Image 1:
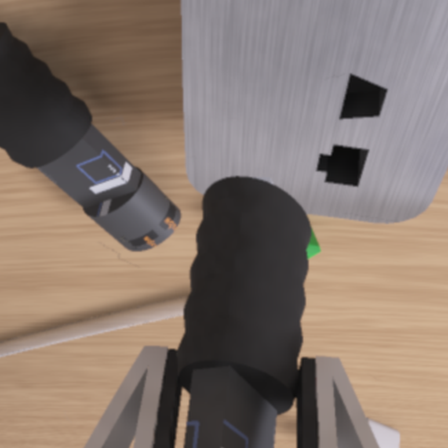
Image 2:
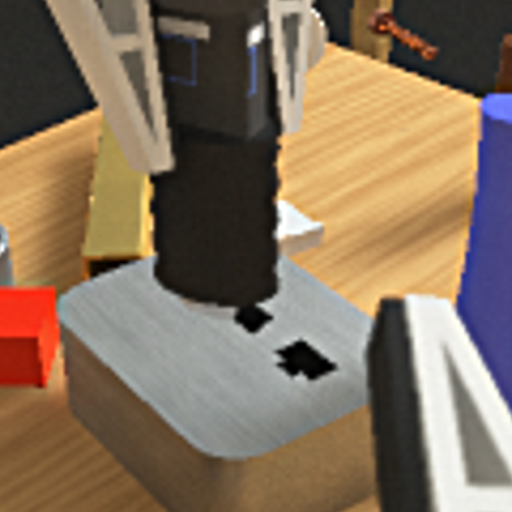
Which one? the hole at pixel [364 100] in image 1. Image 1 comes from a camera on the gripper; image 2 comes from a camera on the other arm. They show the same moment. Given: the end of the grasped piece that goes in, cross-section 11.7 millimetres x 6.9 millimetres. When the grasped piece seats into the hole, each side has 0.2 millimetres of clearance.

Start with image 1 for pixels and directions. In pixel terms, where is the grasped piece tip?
(261, 188)
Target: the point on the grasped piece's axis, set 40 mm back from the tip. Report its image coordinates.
(237, 391)
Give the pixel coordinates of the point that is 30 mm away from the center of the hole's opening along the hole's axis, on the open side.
(358, 229)
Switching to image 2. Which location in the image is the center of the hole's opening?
(249, 315)
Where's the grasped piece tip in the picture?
(216, 309)
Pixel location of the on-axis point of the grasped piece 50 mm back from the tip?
(210, 69)
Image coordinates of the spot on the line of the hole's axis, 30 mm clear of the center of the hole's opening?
(247, 191)
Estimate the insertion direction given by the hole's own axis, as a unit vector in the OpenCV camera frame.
[-0.01, 0.75, 0.66]
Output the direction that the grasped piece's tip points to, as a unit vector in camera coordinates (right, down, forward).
[-0.01, 0.75, 0.66]
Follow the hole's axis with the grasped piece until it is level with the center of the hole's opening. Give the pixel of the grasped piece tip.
(219, 370)
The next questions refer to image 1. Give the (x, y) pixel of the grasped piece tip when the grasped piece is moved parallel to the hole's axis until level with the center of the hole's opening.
(270, 131)
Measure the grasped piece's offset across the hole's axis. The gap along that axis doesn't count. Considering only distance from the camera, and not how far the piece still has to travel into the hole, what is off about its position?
It is too far from the camera
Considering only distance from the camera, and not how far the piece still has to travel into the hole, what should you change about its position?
Move it closer to the camera
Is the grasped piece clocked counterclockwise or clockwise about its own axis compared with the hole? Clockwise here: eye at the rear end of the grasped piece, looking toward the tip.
Counterclockwise
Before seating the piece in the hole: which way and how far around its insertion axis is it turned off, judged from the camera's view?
counterclockwise 26°
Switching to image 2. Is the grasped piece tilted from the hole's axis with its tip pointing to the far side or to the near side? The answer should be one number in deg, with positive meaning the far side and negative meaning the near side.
0
